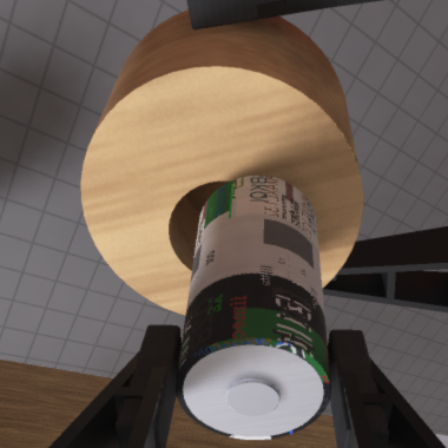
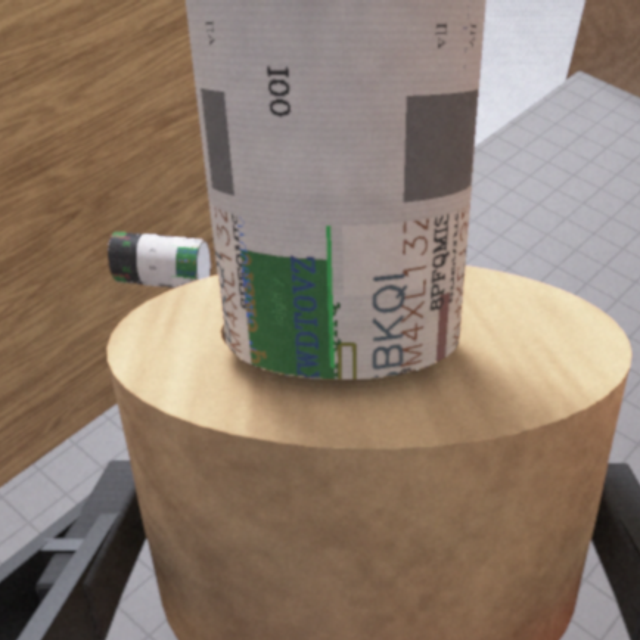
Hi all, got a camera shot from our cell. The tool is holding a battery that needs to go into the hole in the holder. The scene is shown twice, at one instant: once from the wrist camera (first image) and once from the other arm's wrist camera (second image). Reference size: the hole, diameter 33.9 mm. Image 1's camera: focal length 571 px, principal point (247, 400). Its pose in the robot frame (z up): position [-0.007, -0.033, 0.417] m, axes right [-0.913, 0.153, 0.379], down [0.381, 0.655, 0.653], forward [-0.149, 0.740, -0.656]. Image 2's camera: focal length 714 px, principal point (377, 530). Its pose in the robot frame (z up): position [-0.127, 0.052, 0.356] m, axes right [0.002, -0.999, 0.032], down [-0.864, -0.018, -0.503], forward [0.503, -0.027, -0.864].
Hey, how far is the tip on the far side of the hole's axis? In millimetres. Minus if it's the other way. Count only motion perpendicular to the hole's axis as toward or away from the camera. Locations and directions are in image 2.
-9.2
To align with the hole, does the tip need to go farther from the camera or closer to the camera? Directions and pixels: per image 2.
farther
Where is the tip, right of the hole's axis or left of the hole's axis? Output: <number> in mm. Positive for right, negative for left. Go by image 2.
1.6
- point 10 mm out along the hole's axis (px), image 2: (330, 259)
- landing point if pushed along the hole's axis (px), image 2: (343, 348)
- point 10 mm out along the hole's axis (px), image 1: (225, 256)
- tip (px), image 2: (343, 334)
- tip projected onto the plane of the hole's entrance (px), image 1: (257, 225)
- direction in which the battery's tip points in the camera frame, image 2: [-0.01, 0.81, 0.58]
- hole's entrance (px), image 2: (332, 326)
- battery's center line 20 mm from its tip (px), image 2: (340, 179)
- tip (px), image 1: (257, 230)
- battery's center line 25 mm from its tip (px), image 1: (256, 287)
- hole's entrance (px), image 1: (227, 235)
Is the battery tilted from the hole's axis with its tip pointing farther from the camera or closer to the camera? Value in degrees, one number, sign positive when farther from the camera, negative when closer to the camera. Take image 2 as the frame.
0
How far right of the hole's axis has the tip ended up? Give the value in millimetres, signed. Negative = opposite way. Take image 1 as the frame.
8.5
